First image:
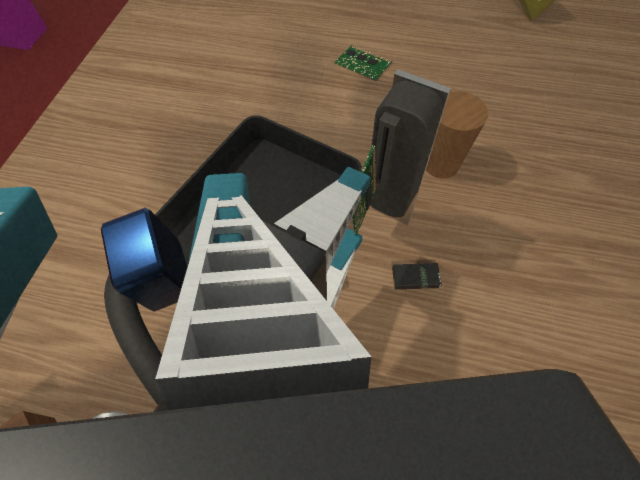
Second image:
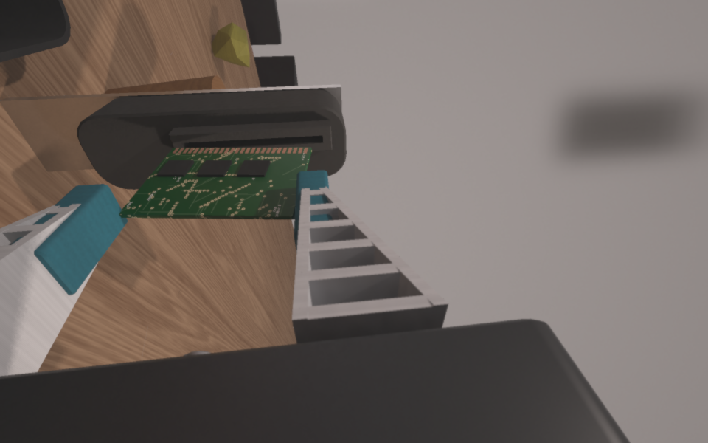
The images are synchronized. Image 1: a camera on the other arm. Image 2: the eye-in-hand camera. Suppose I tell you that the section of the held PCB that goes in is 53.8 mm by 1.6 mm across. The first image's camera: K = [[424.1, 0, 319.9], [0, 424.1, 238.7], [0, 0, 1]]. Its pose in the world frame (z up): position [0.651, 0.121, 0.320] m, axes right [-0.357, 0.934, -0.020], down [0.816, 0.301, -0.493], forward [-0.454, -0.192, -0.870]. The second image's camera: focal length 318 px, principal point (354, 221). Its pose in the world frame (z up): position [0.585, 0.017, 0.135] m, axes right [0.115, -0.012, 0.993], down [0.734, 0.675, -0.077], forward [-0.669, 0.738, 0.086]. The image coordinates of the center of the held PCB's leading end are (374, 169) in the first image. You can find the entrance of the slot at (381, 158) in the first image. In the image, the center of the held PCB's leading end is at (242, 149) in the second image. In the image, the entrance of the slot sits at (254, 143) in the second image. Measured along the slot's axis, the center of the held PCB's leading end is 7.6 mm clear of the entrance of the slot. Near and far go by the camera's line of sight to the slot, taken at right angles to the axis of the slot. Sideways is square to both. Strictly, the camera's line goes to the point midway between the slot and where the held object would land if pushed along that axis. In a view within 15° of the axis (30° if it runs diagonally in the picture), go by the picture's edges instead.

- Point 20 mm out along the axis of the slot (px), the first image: (367, 180)
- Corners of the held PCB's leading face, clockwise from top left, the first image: (372, 145), (375, 146), (375, 189), (373, 188)
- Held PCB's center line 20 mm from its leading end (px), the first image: (363, 195)
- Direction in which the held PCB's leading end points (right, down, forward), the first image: [0.38, -0.88, 0.29]
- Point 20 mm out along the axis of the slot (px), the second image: (246, 166)
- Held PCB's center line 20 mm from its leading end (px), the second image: (223, 181)
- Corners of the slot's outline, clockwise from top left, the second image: (181, 143), (322, 135), (323, 142), (183, 150)
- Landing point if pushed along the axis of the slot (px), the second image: (245, 140)
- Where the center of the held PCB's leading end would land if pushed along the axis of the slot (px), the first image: (379, 161)

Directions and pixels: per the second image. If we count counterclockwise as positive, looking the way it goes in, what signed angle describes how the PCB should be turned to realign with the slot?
-2.1°

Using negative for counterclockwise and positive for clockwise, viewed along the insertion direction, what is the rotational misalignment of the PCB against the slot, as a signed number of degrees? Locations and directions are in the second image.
-2.1°

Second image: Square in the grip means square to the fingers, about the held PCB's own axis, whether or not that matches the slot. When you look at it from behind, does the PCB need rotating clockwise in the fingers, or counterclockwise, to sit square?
clockwise

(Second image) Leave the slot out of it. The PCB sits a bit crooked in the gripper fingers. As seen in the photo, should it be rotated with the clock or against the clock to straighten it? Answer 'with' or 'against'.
with

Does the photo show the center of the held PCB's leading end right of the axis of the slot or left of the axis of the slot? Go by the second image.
Left

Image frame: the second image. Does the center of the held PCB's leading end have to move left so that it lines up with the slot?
No

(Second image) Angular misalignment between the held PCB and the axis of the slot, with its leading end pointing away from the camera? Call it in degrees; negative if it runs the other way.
-10.8

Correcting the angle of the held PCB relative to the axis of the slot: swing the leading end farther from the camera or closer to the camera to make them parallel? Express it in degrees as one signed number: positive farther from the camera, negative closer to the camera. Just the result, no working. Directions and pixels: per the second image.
10.8

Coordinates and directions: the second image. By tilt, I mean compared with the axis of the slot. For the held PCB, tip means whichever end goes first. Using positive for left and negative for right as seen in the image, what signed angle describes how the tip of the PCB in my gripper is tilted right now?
-5.5°

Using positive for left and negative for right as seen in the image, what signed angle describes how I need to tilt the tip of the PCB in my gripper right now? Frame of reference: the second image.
5.5°

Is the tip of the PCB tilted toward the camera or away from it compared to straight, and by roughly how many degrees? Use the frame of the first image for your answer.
Toward the camera, 7.7°

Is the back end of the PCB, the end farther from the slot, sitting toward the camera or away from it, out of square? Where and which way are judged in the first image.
Away from it
